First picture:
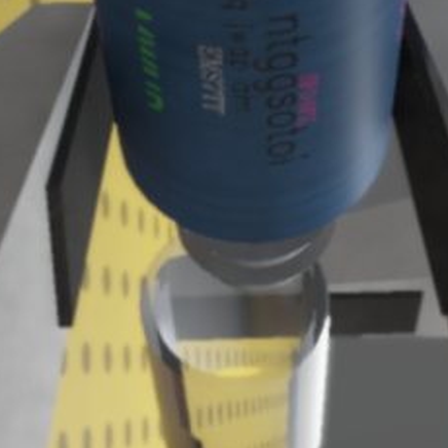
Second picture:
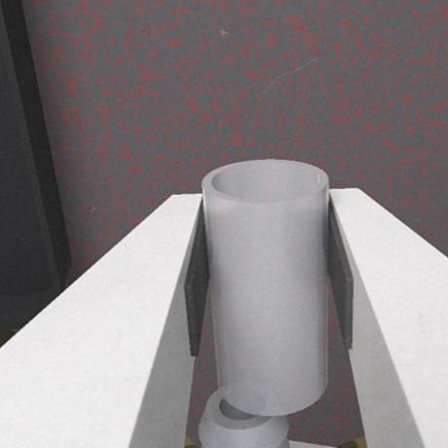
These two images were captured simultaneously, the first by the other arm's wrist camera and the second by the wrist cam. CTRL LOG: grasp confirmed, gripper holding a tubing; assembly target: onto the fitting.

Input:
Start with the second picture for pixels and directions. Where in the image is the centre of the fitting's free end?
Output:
[242, 404]
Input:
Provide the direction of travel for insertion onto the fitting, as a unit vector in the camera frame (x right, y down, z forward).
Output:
[0.02, 0.92, 0.39]
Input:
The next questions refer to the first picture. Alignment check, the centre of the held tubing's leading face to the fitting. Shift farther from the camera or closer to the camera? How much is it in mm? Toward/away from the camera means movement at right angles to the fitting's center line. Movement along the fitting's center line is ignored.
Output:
Farther, 5 mm
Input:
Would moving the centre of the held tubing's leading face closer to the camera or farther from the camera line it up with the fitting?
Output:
Farther
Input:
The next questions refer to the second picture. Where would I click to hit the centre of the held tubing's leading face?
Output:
[272, 380]
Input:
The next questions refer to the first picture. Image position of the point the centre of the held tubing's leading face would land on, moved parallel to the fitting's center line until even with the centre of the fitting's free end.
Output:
[233, 284]
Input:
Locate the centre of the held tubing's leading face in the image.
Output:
[234, 297]
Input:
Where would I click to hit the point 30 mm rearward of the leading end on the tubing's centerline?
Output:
[240, 412]
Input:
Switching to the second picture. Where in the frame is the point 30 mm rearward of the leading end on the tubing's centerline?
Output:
[266, 215]
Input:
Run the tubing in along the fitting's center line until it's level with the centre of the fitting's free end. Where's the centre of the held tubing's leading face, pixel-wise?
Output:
[273, 394]
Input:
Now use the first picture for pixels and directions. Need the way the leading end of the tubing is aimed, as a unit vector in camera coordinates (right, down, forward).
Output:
[0.02, -0.61, -0.79]
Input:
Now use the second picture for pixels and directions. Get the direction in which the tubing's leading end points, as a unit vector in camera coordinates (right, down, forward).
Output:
[0.02, 0.92, 0.39]
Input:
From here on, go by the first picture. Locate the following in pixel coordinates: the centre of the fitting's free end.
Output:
[256, 234]
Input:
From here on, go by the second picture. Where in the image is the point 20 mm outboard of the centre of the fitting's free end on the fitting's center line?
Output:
[235, 299]
